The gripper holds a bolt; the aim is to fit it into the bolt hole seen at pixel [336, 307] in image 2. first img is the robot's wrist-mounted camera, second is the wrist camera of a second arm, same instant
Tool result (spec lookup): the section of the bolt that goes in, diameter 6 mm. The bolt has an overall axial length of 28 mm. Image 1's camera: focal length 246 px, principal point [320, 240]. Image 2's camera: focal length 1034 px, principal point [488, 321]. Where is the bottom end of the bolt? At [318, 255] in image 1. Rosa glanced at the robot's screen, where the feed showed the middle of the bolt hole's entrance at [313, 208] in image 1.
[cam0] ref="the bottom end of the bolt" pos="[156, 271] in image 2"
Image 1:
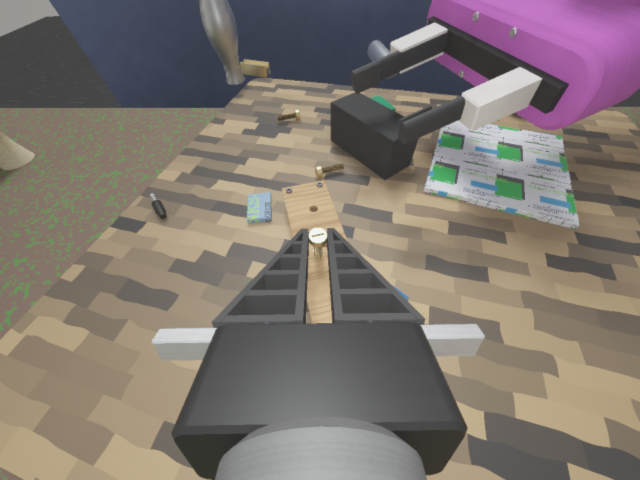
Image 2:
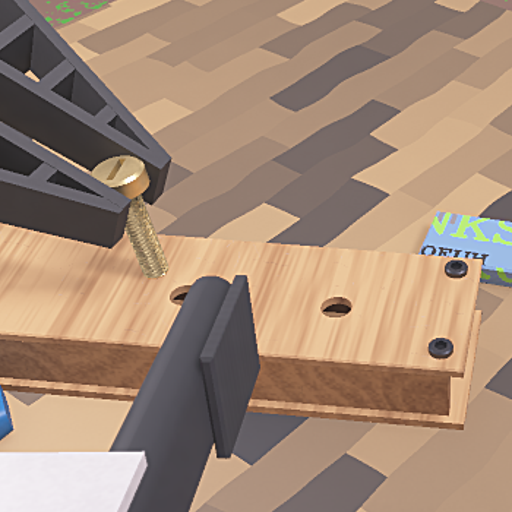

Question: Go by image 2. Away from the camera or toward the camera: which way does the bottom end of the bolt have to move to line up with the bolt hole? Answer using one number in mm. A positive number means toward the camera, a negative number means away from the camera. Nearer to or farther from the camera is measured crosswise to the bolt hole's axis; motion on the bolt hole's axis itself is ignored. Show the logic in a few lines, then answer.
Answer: Image 2: bottom at [156, 271], bolt hole at [336, 307]
Image 1: bottom at [318, 255], bolt hole at [313, 208]
Let g be the gap along the axis, d the offset away from image 2's camera, and s the offset to the right in image 2
s ≈ -37.4 mm
In image 2 it looks 12.6 mm out along the axis: 0.75 g + 0.66 d + 0.07 s = 12.6
In image 1 it looks -32.1 mm out along the axis: 0.67 g - 0.39 d + 0.63 s = -32.1
Solving: g = 0.4 mm, d = 22.6 mm
So: 22.6

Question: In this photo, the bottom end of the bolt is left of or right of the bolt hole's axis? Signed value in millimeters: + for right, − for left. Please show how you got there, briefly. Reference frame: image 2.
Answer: Bottom at [156, 271], bolt hole at [336, 307]
Gap along the axis ≈ 0.4 mm
Pushed straight in, it lands at [156, 272]
Its miss has a component of 169.8 px left
Scale that way ≈ 4.55 px/mm
Offset = 169.8 / 4.55 = 37.3 mm
So: -37.3
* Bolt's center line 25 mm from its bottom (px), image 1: [317, 237]
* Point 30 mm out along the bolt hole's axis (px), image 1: [311, 179]
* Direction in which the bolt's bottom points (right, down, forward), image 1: [0.00, 0.49, 0.87]
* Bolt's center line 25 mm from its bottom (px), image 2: [120, 181]
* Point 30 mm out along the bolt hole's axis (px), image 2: [323, 196]
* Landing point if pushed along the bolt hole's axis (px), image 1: [318, 256]
